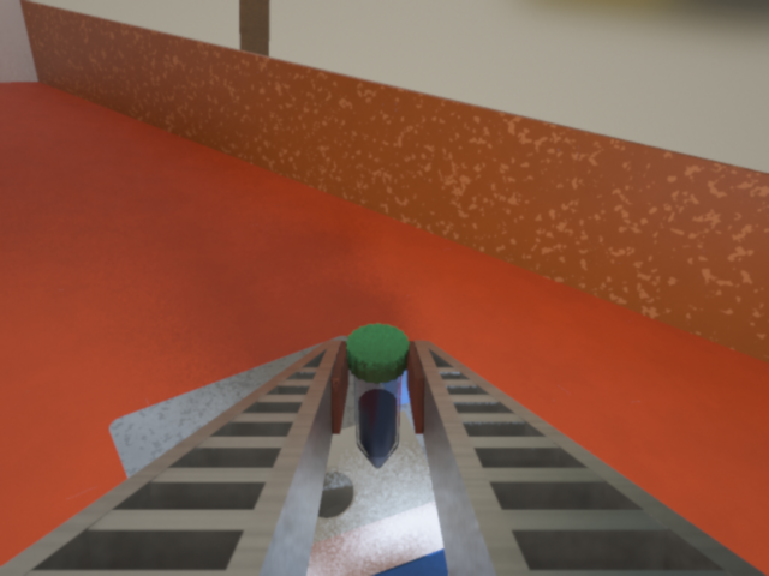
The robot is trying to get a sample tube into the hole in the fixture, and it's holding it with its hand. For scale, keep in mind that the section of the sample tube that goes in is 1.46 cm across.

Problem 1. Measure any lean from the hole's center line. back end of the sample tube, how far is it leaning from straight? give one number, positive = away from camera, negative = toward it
+1.5°
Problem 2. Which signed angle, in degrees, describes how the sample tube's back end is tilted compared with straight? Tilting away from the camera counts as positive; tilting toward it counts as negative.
+1.5°
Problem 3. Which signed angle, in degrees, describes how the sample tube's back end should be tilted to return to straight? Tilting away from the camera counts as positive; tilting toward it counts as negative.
-1.5°
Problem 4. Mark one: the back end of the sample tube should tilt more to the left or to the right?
left
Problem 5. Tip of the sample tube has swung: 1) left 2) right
1
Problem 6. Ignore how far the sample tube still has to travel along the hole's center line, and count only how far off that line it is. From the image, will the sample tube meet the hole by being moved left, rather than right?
Yes
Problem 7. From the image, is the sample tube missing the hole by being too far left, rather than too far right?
No
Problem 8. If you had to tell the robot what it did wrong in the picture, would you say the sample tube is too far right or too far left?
I'd say it's too far right.
